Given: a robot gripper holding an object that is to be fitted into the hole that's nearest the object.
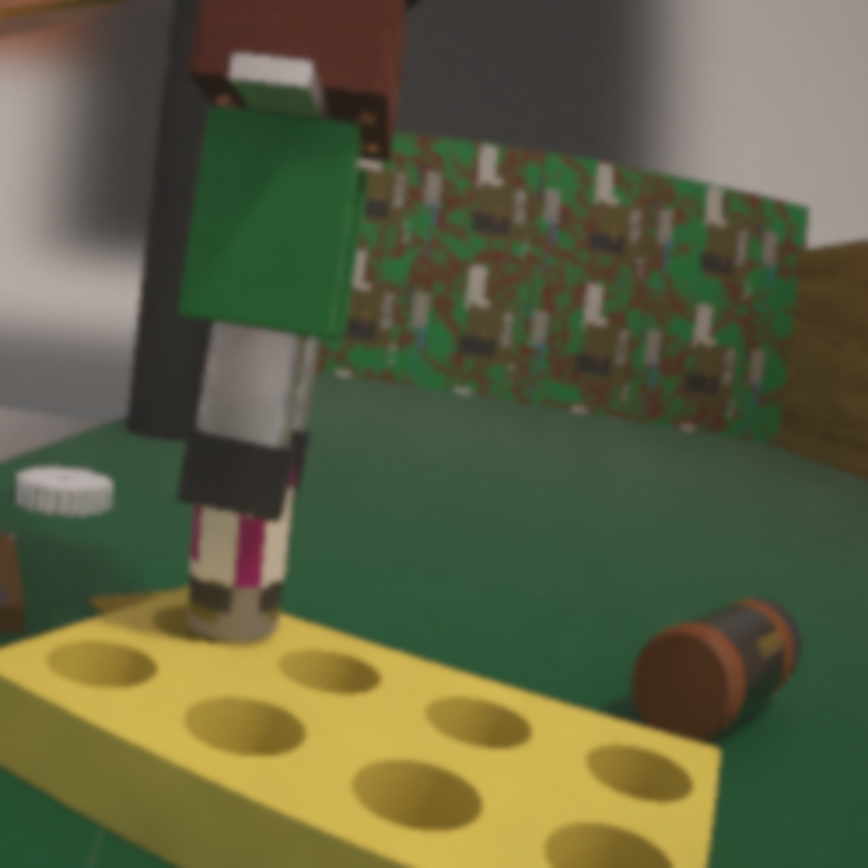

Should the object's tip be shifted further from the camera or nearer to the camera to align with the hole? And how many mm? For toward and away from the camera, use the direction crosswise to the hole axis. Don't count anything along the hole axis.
Hard to tell from this view: somewhere between 2 mm nearer and 10 mm further. A closer look or another angle would help.
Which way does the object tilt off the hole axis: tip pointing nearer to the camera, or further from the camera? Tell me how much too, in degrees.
further, 1°
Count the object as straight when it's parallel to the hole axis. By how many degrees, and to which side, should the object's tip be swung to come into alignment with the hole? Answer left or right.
3 degrees, left
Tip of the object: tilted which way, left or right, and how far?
3° to the right
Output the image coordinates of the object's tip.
x=232, y=623
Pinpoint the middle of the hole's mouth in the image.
x=199, y=623
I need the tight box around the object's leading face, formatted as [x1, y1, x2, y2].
[186, 606, 278, 641]
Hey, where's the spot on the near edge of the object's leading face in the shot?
x=230, y=641
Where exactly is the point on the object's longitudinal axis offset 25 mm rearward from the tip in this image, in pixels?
x=239, y=537
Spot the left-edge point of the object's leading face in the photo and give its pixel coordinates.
x=186, y=619
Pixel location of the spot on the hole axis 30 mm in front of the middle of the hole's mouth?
x=212, y=522
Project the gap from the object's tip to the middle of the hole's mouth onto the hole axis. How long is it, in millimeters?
2 mm
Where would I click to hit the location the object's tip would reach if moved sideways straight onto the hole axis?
x=200, y=616
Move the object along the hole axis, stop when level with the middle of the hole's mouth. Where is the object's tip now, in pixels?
x=231, y=630
